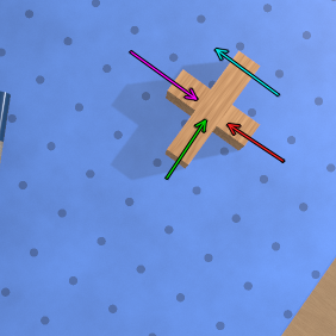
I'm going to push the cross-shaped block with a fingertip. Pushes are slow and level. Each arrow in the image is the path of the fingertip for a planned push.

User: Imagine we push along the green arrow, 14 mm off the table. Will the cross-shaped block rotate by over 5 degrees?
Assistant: No.

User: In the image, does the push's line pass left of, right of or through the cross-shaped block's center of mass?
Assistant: Through it

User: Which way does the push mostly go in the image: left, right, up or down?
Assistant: up
